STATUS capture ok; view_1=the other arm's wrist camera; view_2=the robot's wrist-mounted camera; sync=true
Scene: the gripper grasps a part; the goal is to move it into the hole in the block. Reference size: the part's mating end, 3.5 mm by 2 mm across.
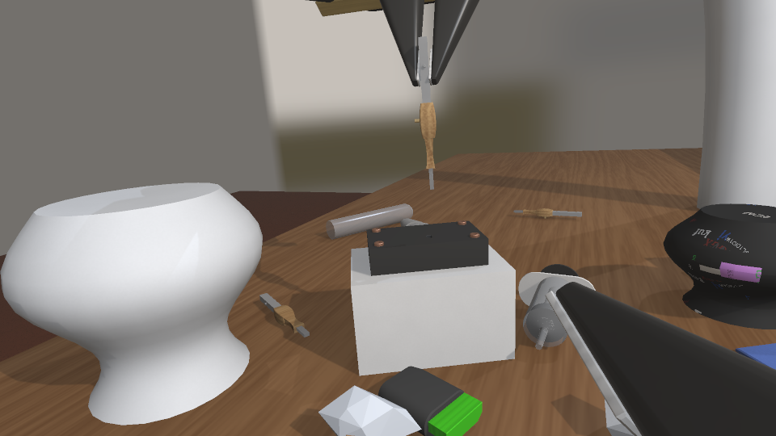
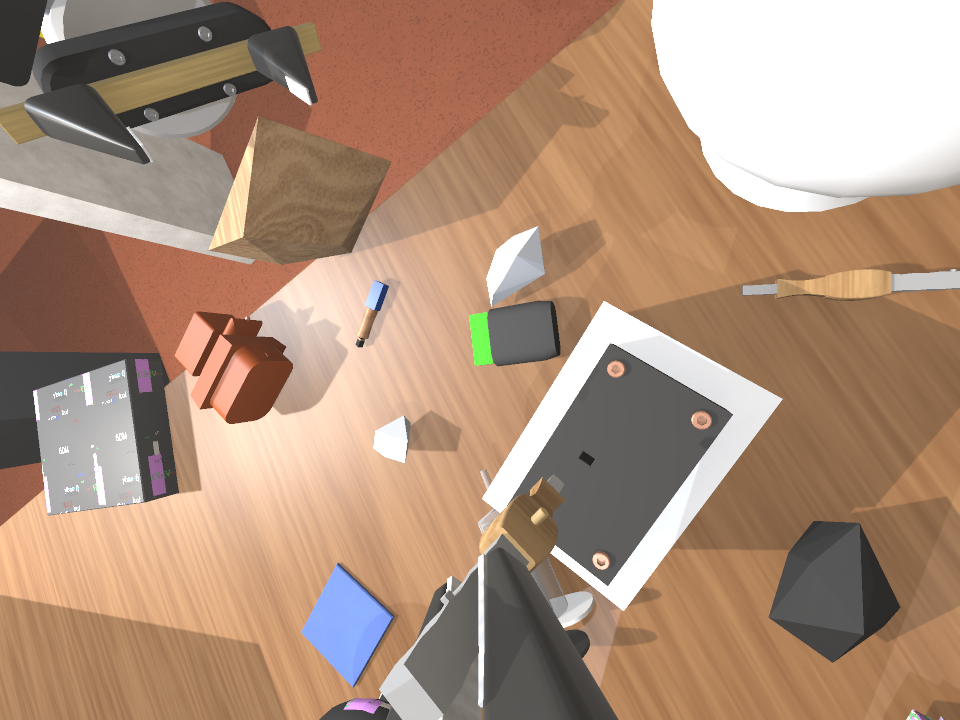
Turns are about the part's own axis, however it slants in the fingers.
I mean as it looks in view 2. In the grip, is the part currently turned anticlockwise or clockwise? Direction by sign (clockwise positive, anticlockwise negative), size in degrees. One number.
-9
